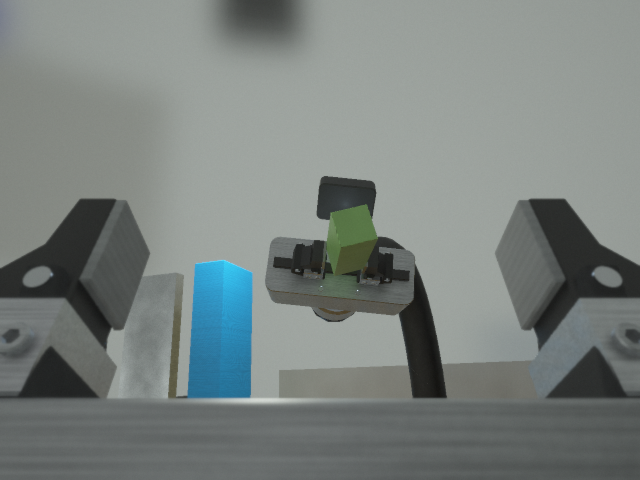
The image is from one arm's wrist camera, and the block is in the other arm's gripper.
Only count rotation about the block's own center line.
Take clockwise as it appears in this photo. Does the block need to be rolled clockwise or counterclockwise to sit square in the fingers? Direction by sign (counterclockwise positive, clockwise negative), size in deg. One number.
-21
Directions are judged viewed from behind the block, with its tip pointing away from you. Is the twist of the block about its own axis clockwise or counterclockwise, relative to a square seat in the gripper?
clockwise
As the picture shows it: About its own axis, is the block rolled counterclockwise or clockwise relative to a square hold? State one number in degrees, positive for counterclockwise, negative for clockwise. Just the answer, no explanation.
21
